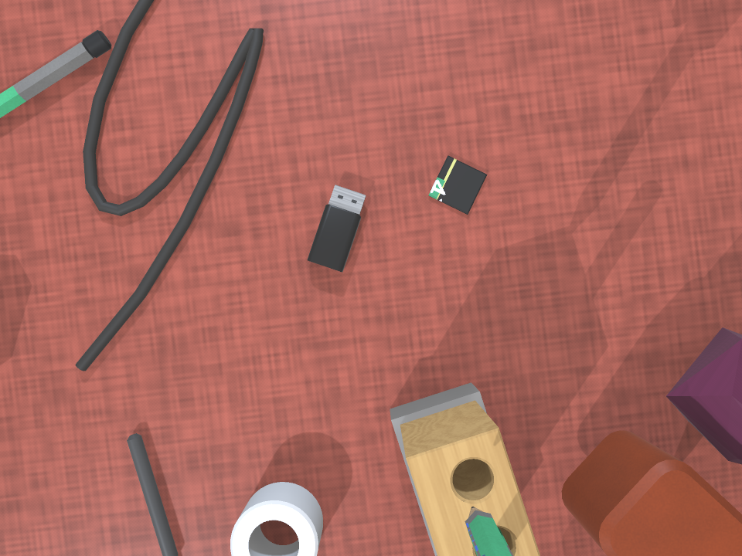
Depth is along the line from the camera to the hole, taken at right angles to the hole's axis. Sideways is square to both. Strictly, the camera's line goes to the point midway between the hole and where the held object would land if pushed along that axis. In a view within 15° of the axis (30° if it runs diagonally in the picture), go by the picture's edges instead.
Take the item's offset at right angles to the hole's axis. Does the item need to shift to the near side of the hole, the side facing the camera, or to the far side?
near

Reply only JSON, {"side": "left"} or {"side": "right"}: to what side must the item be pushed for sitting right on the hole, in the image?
{"side": "right"}

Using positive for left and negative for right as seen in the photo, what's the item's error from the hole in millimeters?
+3.9 mm
